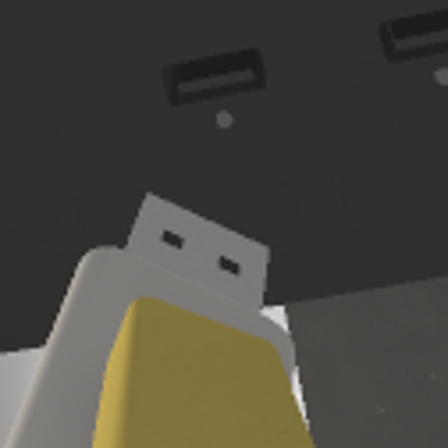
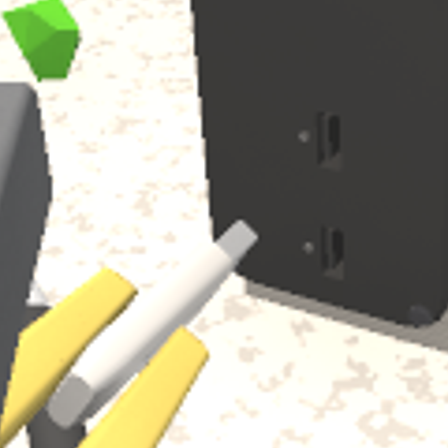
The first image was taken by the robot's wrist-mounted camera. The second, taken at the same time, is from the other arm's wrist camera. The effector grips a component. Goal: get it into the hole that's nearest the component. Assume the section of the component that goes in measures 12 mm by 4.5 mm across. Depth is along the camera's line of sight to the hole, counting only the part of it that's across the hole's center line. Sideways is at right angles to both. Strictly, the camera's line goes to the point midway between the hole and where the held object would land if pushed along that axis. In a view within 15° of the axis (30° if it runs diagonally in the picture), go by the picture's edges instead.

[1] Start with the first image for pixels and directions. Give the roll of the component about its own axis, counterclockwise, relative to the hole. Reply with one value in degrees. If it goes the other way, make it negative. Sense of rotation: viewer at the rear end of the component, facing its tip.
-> -34

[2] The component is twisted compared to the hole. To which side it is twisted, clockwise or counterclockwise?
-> Clockwise

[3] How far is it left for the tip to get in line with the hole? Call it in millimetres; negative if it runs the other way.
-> -0.4
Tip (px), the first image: (200, 240)
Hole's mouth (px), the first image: (214, 77)
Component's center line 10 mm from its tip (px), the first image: (185, 304)
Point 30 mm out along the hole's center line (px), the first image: (206, 200)
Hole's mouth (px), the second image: (328, 141)
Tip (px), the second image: (234, 247)
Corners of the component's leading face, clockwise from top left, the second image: (240, 218), (259, 235), (227, 275), (209, 258)
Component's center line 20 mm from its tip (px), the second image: (174, 303)
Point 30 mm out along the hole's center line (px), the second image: (254, 218)
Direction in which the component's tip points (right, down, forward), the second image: [0.44, -0.38, 0.81]
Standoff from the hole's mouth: 39.3 mm
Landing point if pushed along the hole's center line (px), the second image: (334, 142)
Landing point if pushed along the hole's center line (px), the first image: (211, 67)

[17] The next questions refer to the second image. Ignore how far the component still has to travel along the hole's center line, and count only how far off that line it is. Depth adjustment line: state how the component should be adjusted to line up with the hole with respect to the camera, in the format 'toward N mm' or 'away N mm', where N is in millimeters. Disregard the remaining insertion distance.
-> away 0.8 mm

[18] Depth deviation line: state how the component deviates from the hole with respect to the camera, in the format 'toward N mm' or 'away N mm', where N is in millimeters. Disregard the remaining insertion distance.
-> toward 0.8 mm
